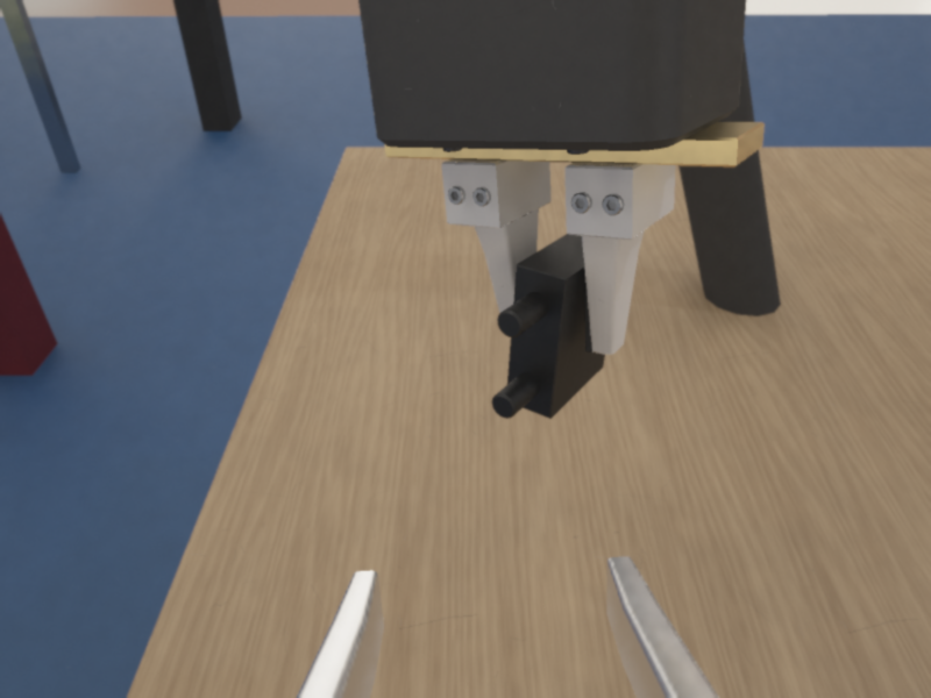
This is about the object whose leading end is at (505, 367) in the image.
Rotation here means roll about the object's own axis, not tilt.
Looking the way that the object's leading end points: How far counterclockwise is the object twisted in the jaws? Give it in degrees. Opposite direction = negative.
8.6
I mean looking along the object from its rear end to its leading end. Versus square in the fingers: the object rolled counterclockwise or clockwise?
Counterclockwise
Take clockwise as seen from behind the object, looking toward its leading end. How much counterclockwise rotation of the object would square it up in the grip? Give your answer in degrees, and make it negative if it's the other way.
-8.6
